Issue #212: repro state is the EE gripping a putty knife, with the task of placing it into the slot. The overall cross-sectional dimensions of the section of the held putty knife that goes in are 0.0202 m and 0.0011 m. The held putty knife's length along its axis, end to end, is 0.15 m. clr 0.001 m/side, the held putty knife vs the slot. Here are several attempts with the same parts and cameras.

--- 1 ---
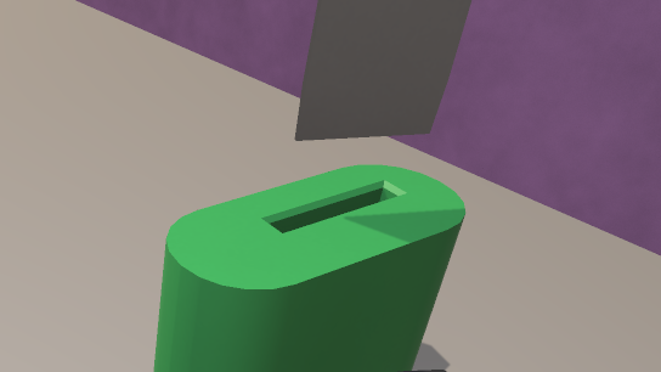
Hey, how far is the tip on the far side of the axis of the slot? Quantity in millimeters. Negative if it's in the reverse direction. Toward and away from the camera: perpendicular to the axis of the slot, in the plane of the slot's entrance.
+4.3
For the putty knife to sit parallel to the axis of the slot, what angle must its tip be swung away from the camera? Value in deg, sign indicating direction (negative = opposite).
0
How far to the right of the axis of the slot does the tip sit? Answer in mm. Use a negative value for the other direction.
+1.4
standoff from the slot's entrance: 8.9 mm

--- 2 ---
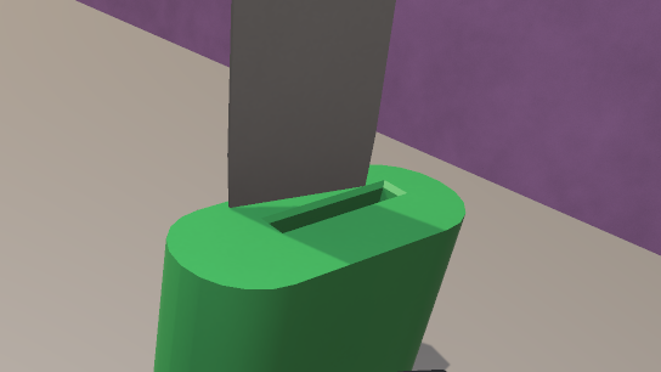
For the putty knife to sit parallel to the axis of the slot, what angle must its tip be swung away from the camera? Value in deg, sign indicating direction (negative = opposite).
-5
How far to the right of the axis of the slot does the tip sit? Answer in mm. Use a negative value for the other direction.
-5.5
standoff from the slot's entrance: 1.3 mm
